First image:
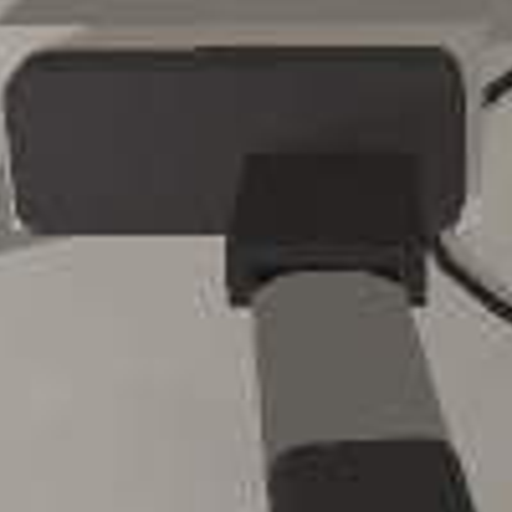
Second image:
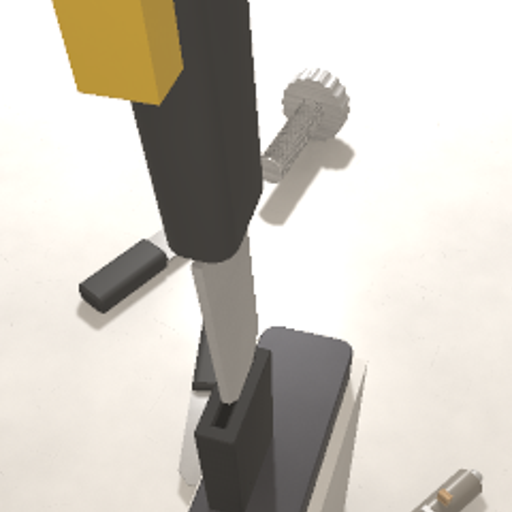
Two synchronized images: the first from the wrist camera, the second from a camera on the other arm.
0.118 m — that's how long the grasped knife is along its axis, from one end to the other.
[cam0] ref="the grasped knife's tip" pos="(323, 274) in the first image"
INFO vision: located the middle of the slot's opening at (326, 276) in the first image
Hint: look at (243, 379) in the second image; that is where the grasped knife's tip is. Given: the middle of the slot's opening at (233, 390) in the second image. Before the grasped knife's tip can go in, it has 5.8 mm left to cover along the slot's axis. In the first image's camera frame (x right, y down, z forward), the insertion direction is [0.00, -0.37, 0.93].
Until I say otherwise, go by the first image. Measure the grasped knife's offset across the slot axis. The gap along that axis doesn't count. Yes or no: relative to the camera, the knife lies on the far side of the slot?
No

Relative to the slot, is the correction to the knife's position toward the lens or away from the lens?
Away from the lens

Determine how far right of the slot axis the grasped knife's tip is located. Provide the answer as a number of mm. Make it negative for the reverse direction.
0
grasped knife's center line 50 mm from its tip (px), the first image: (354, 435)
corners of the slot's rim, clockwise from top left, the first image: (251, 269), (400, 267), (400, 284), (252, 285)
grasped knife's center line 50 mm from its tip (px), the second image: (223, 256)
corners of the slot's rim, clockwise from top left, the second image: (242, 355), (252, 357), (224, 427), (213, 424)
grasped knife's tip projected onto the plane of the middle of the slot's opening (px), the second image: (244, 392)
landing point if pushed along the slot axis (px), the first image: (324, 259)

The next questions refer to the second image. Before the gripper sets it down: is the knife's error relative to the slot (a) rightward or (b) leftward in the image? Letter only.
a

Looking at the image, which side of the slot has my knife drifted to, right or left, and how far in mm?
Right, 3 mm
